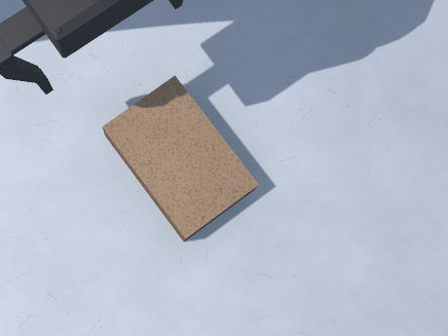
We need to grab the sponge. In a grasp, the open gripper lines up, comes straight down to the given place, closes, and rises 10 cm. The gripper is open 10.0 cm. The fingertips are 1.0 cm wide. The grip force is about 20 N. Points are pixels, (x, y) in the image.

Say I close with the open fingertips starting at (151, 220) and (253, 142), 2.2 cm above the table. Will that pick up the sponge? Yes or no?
Yes
